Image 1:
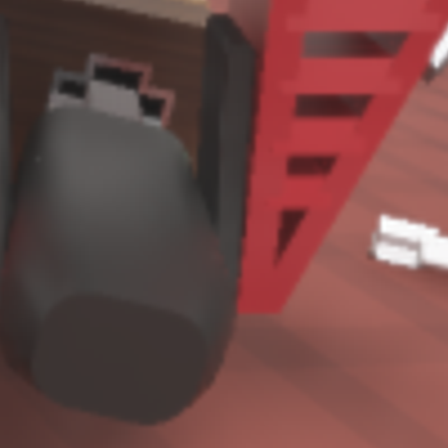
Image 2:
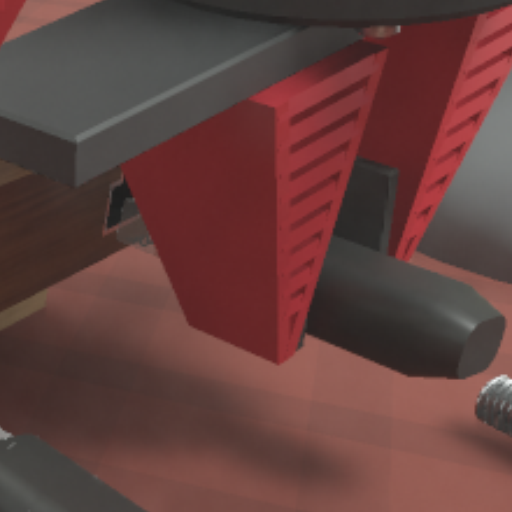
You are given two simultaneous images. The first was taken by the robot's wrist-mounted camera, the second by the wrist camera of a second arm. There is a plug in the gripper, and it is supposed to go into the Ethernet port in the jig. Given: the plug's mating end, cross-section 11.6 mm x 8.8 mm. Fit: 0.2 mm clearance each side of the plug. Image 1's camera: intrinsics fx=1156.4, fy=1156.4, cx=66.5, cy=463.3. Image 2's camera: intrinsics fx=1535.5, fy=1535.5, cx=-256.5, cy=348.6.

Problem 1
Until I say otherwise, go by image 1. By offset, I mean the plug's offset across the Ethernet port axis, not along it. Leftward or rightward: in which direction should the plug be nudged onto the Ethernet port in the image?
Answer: Rightward
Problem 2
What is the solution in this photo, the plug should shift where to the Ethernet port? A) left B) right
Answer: B
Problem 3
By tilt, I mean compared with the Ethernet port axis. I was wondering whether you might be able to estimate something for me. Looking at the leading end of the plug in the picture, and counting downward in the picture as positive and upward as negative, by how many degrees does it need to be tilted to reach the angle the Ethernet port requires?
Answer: -2°
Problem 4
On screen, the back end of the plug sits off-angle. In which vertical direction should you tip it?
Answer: Down
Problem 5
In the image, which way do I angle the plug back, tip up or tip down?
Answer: Tip up
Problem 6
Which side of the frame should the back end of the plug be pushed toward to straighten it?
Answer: Right
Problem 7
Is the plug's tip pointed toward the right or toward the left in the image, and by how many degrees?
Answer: Toward the right, 12°
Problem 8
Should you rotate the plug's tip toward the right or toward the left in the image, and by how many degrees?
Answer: Toward the left, 12°
